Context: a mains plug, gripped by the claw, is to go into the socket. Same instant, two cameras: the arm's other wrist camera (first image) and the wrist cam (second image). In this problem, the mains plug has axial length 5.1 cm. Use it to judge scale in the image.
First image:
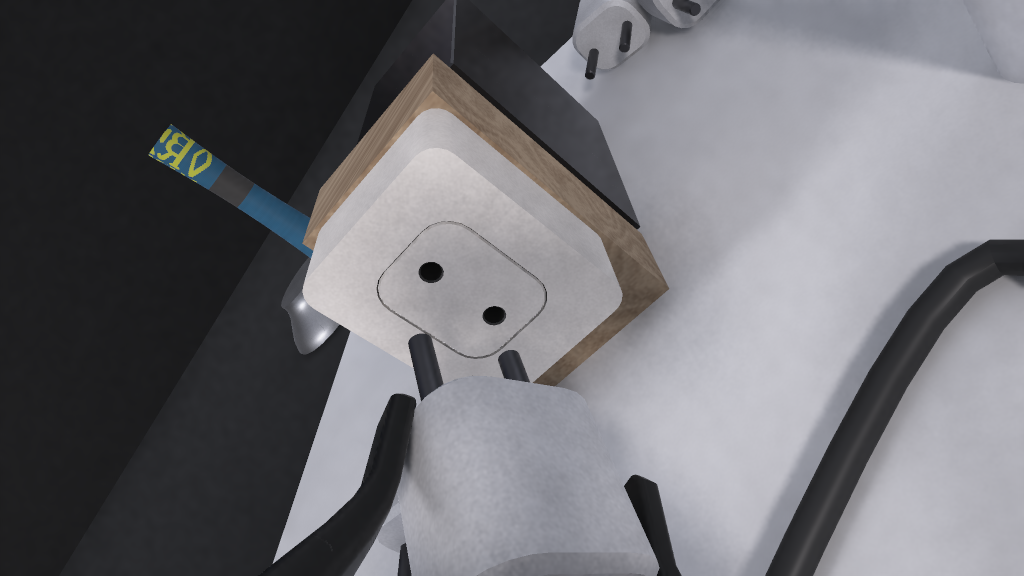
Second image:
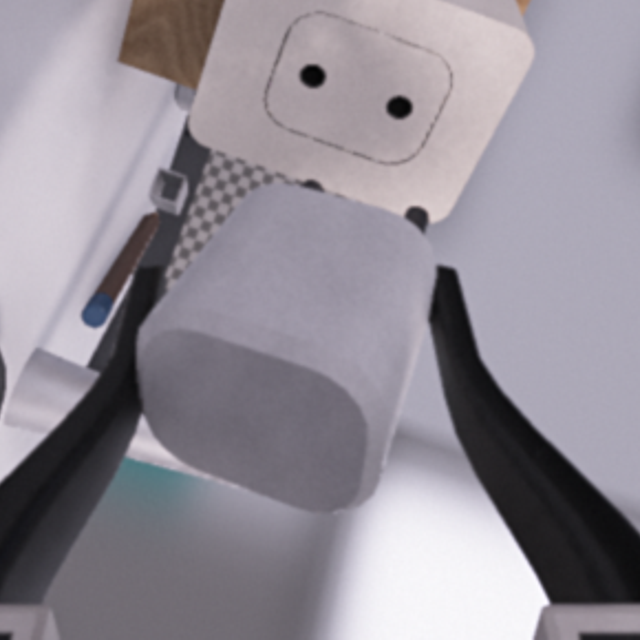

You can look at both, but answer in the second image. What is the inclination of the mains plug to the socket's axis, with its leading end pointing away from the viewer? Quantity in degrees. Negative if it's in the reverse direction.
3
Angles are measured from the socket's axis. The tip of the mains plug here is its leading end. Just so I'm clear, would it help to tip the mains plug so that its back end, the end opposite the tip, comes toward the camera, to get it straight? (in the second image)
No
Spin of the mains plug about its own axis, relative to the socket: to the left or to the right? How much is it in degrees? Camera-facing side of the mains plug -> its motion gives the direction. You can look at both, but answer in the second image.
left, 15 deg
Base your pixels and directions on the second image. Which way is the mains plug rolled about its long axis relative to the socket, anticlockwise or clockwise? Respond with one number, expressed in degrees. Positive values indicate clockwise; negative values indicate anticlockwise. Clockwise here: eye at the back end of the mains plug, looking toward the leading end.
-15
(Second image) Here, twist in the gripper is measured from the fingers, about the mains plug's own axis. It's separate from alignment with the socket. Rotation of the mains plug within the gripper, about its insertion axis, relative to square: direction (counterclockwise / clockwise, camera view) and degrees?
clockwise, 4°
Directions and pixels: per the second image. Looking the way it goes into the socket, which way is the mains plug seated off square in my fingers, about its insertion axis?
Clockwise
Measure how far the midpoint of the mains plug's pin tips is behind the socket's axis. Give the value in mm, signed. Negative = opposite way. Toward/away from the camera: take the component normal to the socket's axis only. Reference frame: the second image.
6.5
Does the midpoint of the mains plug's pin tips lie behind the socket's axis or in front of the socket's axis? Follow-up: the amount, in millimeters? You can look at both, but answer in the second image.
behind, 6.5 mm
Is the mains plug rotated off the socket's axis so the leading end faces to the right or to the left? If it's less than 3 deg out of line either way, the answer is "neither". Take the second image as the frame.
right
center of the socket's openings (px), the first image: [463, 294]
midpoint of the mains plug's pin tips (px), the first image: [465, 348]
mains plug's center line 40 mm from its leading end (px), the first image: [525, 541]
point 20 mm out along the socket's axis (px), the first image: [466, 349]
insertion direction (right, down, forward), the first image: [-0.10, -0.55, 0.83]
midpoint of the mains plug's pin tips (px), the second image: [364, 201]
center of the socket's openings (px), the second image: [356, 92]
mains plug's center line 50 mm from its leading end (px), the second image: [253, 413]
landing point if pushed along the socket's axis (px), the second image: [370, 121]
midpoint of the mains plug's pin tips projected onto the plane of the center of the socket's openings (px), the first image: [461, 267]
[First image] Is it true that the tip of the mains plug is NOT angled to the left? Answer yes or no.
no
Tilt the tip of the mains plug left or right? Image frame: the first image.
Right
